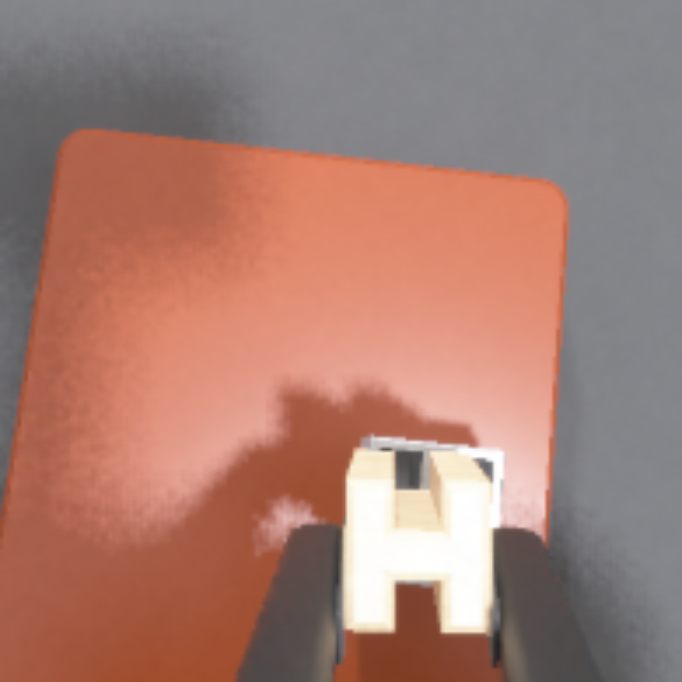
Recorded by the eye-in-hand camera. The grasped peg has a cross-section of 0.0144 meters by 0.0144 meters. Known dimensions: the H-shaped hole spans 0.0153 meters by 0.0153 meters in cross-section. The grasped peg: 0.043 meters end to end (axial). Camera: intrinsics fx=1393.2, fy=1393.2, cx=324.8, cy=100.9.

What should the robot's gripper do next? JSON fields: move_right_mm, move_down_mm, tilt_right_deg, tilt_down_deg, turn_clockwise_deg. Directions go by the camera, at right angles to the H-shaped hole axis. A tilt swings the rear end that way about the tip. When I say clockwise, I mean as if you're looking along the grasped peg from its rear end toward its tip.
{"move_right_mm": 3.1, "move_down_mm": 0.8, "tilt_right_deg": 4, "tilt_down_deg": -4, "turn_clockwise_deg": 5}
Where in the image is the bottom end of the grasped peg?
[410, 508]
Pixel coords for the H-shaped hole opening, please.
[432, 513]
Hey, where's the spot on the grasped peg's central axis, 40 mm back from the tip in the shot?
[417, 552]
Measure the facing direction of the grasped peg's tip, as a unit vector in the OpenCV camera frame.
[0.04, 0.18, 0.98]
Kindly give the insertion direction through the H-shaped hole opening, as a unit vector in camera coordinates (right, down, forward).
[-0.03, 0.24, 0.97]
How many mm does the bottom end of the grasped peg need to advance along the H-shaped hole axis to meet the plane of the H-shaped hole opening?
Can't tell exactly from nearly end-on: probably 0 to 17 mm. A look from the side would help.
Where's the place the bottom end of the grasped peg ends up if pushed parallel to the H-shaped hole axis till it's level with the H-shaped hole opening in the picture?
[409, 507]
